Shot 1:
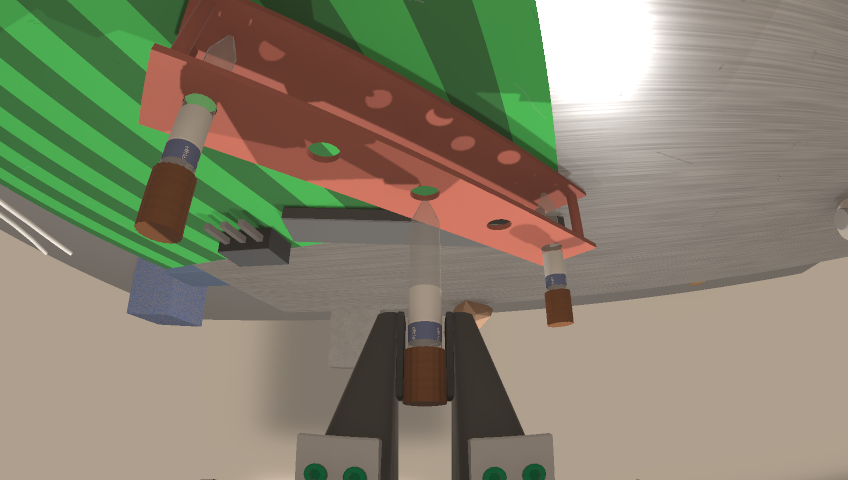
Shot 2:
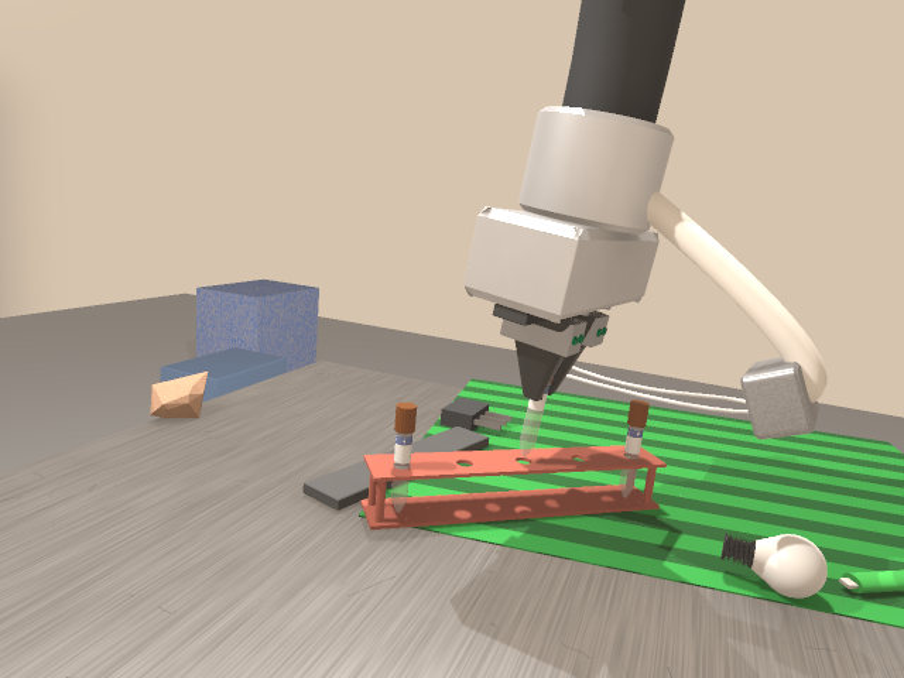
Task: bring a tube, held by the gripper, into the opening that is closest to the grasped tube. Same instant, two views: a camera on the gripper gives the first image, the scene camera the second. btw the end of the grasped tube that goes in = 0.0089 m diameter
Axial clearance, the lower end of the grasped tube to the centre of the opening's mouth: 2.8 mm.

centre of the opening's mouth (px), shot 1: (425, 193)
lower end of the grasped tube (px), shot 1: (425, 201)
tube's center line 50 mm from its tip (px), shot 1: (424, 360)
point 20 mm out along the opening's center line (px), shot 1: (425, 252)
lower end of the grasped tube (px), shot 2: (523, 455)
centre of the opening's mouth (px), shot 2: (523, 460)
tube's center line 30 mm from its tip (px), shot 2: (535, 408)
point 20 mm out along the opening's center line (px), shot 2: (527, 427)
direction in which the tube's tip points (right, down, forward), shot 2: [-0.19, 0.95, 0.26]
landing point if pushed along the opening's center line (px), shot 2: (523, 460)
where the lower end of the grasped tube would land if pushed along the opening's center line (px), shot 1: (425, 193)

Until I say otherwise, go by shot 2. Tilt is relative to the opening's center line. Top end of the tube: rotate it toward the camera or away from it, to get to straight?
Away

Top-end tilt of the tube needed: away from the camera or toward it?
The top end needs tilting 2° away from the camera.

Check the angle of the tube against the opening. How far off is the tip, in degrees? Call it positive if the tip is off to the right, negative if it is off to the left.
-6°

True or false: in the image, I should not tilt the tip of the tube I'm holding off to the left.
True

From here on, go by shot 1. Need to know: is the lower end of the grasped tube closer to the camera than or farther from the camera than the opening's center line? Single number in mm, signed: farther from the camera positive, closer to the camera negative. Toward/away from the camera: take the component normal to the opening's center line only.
+0.1
